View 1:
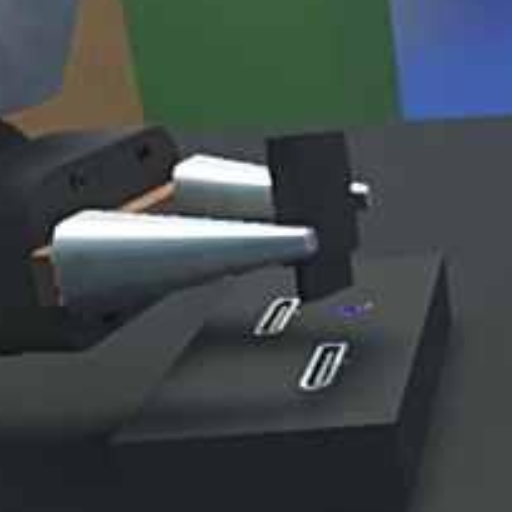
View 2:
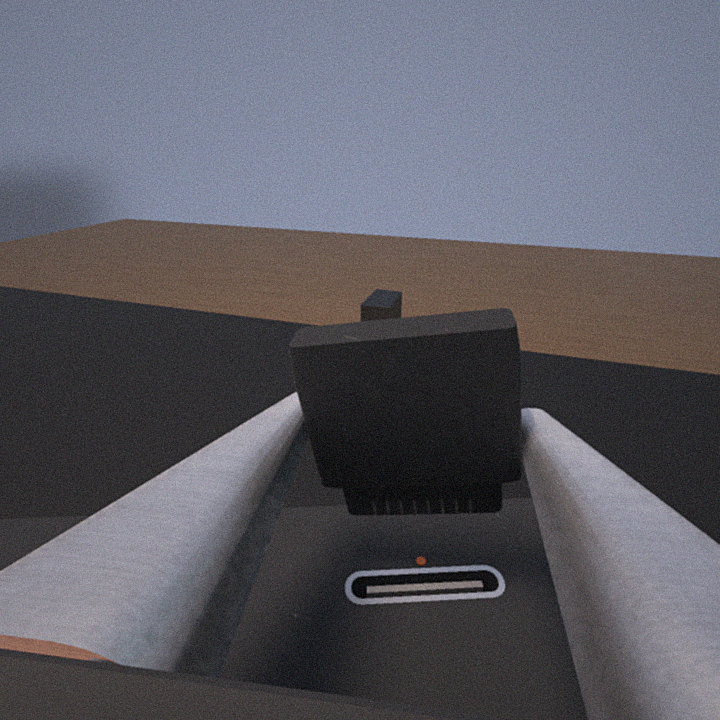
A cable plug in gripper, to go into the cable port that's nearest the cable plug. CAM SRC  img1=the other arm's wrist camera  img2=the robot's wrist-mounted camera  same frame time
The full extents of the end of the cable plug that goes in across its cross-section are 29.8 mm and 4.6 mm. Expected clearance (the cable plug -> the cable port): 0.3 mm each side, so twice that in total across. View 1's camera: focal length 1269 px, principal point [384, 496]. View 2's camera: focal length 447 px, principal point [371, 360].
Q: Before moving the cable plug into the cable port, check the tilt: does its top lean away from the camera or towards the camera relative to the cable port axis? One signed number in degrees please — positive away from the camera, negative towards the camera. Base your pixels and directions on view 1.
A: 9

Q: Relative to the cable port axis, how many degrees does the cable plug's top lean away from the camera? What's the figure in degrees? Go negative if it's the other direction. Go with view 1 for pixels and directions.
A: 9

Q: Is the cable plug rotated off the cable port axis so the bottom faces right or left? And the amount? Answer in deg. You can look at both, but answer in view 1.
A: Left, 1°

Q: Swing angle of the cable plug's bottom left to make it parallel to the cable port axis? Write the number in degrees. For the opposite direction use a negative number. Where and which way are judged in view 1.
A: -1

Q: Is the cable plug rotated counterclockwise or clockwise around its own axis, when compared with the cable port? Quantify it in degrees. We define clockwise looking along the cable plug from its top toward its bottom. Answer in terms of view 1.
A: Clockwise, 10°
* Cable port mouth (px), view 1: [323, 364]
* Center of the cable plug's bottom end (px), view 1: [327, 294]
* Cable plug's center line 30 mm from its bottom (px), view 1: [310, 169]
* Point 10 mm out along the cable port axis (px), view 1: [318, 326]
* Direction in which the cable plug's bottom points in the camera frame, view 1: [0.12, 0.96, 0.27]
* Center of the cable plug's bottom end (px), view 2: [423, 506]
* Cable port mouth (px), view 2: [425, 584]
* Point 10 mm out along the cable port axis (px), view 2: [428, 549]
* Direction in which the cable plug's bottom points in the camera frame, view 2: [0.15, 0.88, 0.46]
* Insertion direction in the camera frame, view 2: [-0.01, 0.90, 0.44]
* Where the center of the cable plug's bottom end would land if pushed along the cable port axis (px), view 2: [418, 569]
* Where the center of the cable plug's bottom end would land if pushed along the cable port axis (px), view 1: [338, 362]
